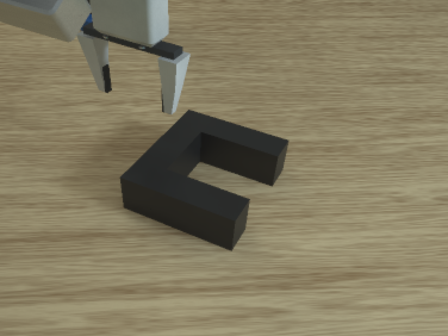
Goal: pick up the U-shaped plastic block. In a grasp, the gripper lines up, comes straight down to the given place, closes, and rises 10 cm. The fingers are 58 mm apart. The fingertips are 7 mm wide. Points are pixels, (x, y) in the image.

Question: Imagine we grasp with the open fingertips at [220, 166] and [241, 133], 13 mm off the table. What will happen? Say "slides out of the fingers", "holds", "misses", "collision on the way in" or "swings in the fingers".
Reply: holds
